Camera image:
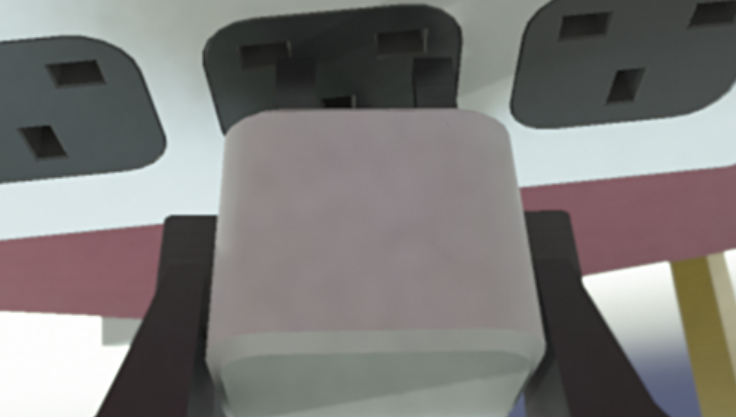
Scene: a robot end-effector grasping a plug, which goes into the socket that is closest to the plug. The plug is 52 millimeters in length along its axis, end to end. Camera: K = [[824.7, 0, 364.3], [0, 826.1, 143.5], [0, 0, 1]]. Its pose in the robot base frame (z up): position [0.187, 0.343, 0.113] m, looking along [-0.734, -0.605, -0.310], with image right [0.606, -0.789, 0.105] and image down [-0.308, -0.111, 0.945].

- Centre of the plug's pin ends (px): [362, 100]
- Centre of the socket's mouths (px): [336, 88]
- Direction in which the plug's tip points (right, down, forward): [-0.03, -0.81, 0.58]
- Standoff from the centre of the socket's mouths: 1.1 mm
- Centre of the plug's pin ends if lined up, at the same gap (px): [337, 92]
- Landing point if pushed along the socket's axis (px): [361, 95]
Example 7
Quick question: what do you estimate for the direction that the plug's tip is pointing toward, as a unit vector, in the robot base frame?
[-0.20, -0.24, -0.95]
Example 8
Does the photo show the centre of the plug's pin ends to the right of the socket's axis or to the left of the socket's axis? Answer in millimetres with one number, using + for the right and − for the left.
4.2
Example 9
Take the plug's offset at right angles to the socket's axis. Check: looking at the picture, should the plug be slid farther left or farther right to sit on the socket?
Farther left
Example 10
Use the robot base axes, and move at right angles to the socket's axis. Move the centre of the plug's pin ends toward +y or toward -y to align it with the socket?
+y
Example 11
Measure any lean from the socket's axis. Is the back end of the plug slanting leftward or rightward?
It slants leftward.
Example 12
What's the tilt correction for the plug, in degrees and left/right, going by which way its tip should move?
4° left
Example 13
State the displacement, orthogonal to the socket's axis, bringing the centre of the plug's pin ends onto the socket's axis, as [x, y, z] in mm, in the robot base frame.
[-0.6, 4.9, -0.8]
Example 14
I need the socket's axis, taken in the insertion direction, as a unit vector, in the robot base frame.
[-0.24, -0.18, -0.95]
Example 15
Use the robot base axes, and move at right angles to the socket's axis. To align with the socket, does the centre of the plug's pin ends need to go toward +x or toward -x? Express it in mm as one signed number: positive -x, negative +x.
0.6
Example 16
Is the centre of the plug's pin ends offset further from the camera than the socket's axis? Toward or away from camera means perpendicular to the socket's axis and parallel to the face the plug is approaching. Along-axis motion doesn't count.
Yes
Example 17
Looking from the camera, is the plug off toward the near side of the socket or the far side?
Far side
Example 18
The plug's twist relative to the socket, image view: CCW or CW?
CW
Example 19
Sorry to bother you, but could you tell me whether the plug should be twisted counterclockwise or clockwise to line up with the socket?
Counterclockwise
